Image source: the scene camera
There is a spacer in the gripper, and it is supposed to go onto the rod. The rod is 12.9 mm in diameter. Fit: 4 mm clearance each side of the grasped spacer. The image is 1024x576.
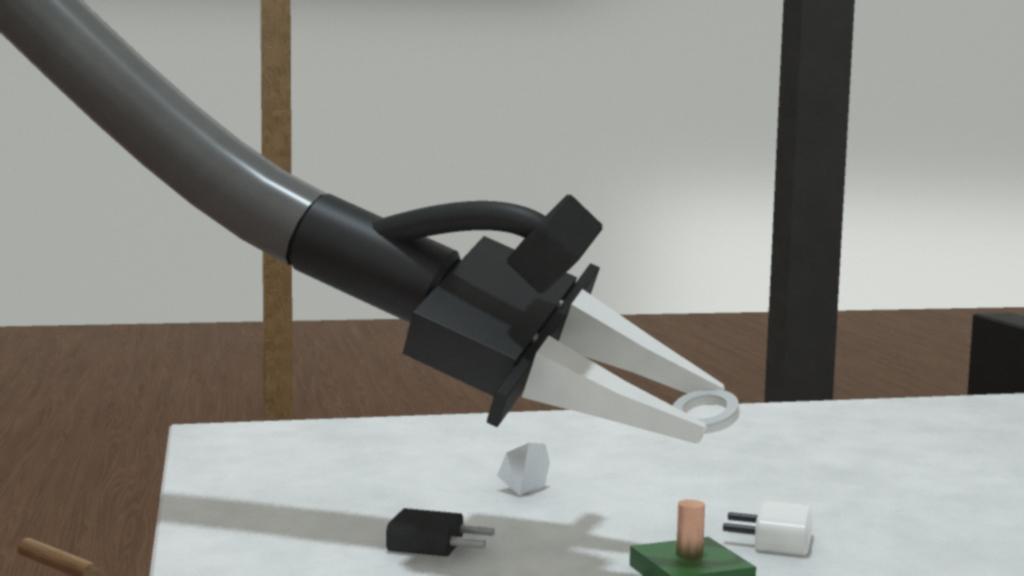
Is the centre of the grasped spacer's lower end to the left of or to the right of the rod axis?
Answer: right
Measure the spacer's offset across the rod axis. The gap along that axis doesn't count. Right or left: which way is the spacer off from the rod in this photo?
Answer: It's off to the right.
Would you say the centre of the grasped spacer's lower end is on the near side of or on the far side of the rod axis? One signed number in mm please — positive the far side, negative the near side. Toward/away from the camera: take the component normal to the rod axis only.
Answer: -1.3
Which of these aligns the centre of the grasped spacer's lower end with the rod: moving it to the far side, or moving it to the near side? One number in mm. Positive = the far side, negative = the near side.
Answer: +1.3
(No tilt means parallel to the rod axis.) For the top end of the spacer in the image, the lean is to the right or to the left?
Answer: left
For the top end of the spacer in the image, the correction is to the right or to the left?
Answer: right
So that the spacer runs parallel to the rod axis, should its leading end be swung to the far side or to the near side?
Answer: near side
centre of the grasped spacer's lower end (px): (706, 416)
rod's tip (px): (691, 503)
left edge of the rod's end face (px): (677, 502)
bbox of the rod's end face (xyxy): [677, 499, 705, 507]
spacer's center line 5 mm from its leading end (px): (704, 407)
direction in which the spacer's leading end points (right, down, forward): [0.20, 0.89, 0.41]
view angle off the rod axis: 73°
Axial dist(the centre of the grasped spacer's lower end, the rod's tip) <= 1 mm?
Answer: no
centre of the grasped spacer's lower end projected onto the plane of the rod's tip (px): (702, 505)
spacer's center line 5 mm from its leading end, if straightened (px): (706, 405)
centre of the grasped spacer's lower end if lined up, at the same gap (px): (695, 415)
